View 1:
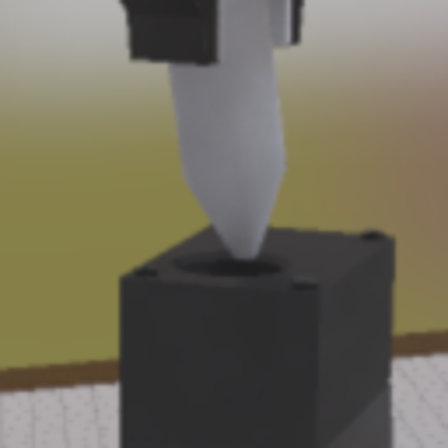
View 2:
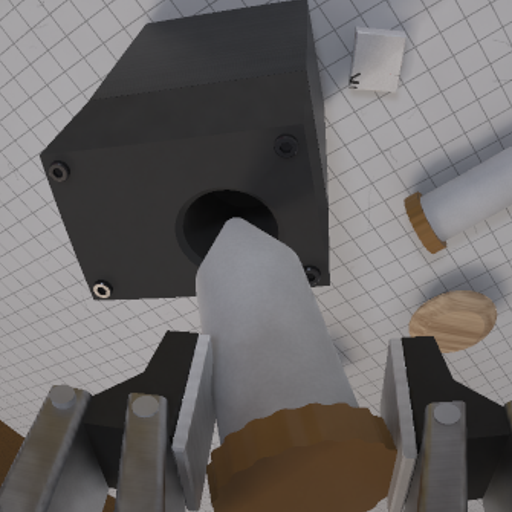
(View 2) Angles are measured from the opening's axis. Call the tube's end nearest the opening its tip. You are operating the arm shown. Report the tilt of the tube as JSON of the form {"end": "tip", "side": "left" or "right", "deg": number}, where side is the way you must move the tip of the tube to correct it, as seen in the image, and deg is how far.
{"end": "tip", "side": "right", "deg": 15}
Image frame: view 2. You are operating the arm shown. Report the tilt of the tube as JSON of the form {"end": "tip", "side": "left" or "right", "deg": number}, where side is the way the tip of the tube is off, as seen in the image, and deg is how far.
{"end": "tip", "side": "left", "deg": 15}
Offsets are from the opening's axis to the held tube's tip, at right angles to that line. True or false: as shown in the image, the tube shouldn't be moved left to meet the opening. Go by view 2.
False
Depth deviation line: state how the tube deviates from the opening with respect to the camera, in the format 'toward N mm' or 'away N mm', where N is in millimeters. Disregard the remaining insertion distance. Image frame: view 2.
toward 5.8 mm
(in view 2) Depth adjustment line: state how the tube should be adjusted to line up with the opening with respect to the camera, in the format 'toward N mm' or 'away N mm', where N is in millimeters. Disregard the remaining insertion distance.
away 5.8 mm
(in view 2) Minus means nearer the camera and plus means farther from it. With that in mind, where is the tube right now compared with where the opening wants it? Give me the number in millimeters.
-5.8 mm
